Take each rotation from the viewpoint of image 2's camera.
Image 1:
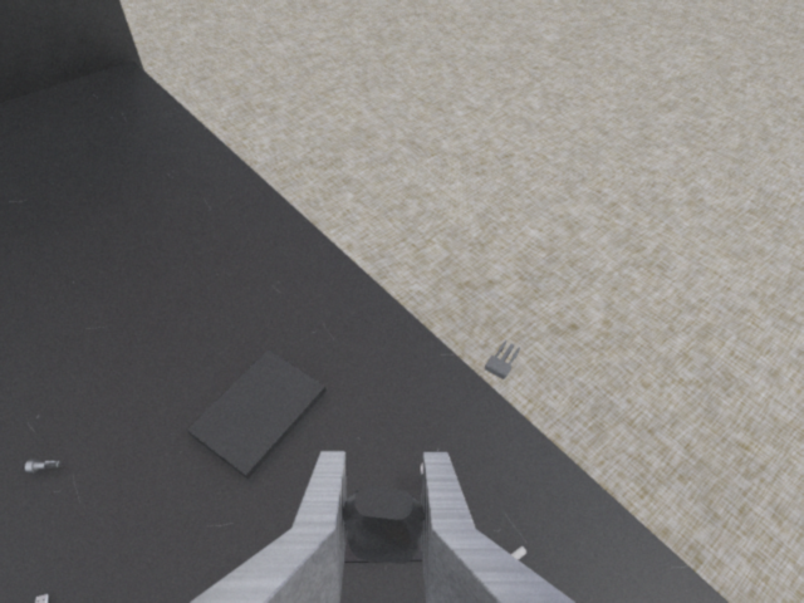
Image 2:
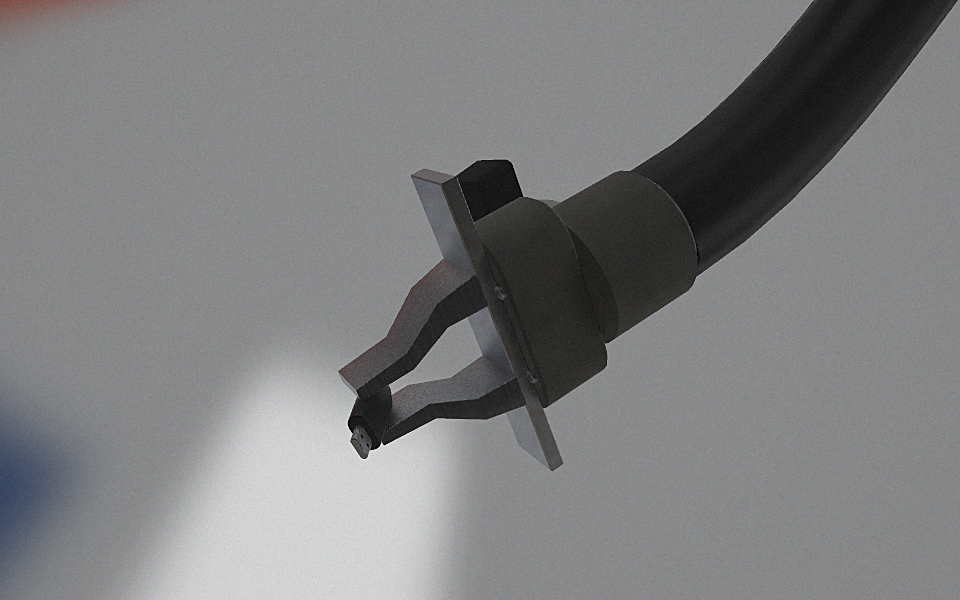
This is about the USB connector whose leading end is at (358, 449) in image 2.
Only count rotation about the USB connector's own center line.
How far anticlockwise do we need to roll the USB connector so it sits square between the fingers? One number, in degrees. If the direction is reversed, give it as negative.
-5.8
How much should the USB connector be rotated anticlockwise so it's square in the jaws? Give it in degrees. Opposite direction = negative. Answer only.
-5.8
